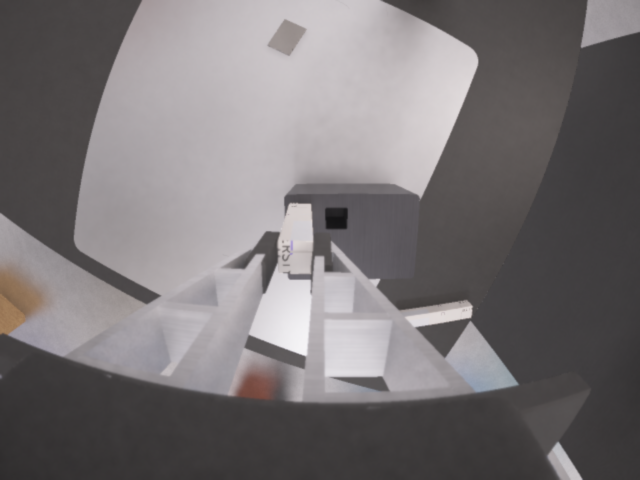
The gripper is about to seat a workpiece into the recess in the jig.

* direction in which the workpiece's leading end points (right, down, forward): [-0.04, -0.29, 0.95]

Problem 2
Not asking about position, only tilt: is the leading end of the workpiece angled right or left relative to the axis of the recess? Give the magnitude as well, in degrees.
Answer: 3° left

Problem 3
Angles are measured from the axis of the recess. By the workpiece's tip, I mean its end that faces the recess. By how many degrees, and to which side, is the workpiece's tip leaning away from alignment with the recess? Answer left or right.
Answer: 3 degrees, left
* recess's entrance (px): (336, 218)

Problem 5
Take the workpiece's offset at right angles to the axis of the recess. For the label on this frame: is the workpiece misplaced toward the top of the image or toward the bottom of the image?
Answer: Top

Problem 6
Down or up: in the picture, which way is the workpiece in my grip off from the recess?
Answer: up
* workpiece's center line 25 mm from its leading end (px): (298, 223)
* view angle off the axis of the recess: 13°
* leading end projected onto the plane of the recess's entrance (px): (300, 213)
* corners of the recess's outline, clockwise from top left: (325, 207), (347, 207), (347, 229), (325, 229)

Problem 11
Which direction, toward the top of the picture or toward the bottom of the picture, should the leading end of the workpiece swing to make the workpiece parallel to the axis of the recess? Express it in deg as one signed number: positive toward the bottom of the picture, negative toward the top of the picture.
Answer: +1

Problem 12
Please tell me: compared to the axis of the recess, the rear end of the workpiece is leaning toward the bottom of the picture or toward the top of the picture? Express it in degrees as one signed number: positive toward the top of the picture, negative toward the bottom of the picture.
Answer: -1
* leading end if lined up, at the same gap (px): (336, 219)
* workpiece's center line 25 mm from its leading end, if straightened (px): (296, 222)
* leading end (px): (299, 214)
